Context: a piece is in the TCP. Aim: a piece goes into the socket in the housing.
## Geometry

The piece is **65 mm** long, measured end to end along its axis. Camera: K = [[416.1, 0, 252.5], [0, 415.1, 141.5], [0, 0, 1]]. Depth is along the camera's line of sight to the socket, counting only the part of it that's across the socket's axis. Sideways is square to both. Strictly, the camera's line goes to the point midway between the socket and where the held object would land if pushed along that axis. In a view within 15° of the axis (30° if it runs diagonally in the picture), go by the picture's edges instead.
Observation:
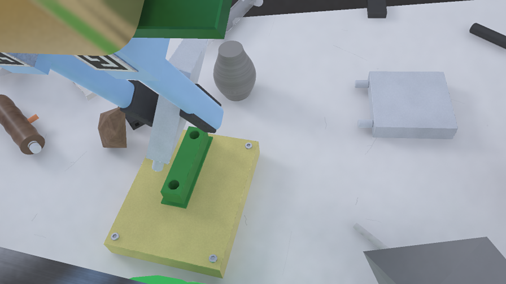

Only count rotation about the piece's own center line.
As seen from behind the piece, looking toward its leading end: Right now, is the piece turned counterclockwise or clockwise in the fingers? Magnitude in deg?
17.1° counterclockwise
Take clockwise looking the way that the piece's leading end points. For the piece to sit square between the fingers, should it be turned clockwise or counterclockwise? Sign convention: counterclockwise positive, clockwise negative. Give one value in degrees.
-17.1
